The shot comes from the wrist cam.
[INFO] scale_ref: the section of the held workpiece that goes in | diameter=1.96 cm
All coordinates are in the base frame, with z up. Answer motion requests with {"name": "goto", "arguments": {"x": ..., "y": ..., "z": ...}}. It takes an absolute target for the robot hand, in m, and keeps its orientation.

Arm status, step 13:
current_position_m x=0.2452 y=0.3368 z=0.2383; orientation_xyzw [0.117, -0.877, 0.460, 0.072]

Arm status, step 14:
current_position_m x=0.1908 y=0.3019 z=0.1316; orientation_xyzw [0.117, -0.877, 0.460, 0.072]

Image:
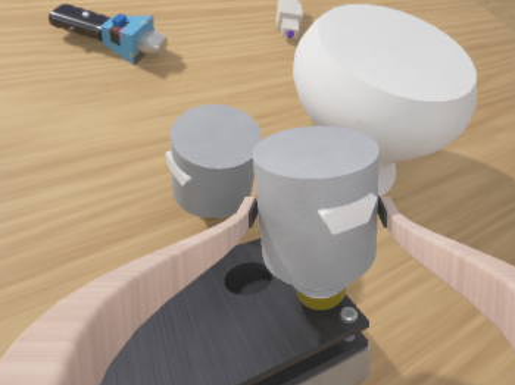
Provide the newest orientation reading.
[0.117, -0.877, 0.460, 0.072]
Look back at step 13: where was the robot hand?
x=0.2452 y=0.3368 z=0.2383
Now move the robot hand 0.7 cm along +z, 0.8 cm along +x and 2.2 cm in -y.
{"name": "goto", "arguments": {"x": 0.1988, "y": 0.2799, "z": 0.1386}}
